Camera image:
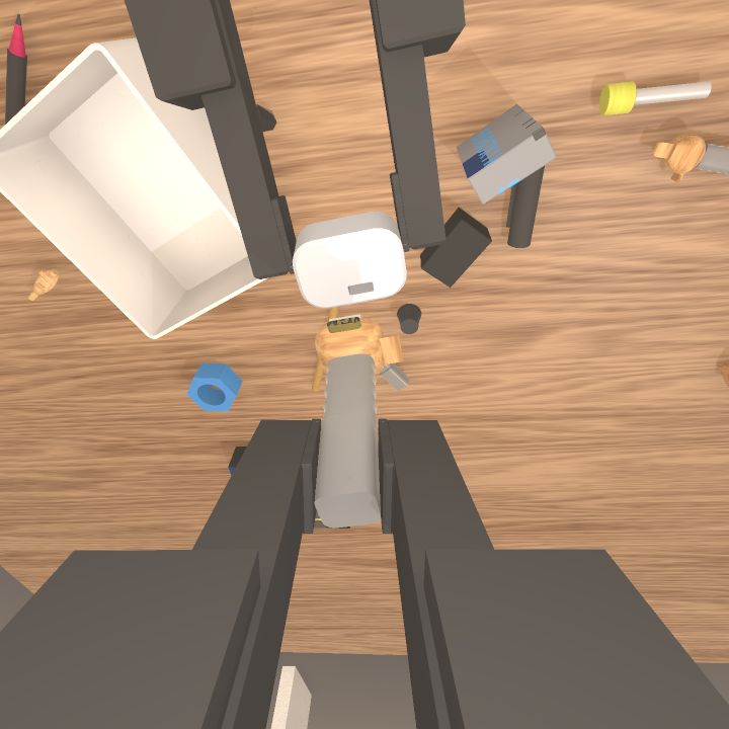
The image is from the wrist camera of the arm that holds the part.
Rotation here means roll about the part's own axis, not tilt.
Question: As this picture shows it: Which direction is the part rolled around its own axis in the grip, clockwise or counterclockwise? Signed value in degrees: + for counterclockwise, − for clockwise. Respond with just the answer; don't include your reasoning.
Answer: 12

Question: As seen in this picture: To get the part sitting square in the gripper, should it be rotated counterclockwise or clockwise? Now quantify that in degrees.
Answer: 12° clockwise
